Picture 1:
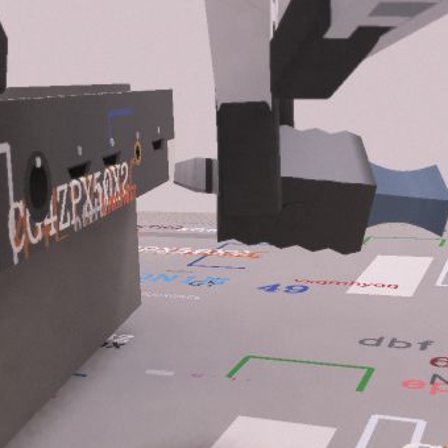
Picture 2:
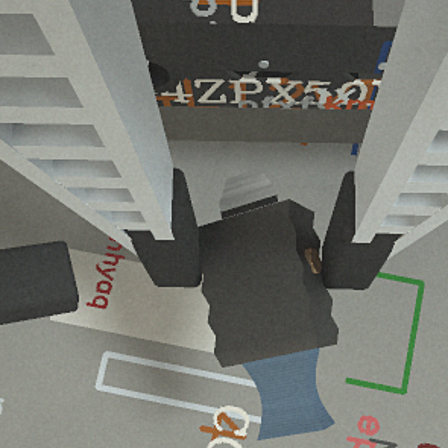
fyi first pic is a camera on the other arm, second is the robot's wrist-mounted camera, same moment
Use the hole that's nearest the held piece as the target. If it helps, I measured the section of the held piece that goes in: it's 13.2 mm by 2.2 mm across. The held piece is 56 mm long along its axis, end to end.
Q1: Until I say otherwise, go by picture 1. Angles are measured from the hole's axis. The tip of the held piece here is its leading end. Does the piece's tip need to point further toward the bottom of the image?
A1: Yes
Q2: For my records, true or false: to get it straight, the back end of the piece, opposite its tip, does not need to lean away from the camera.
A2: True
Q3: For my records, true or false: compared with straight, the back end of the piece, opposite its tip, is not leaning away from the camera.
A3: False
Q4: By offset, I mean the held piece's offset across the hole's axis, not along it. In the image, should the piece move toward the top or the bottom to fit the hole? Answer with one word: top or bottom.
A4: top
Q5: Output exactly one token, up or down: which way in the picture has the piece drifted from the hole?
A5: down
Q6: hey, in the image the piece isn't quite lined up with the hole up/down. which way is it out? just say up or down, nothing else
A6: down
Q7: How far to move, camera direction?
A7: 4 mm away from the camera.
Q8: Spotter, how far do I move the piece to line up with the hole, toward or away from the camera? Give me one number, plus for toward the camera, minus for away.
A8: -4 mm
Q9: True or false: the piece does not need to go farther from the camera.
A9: False
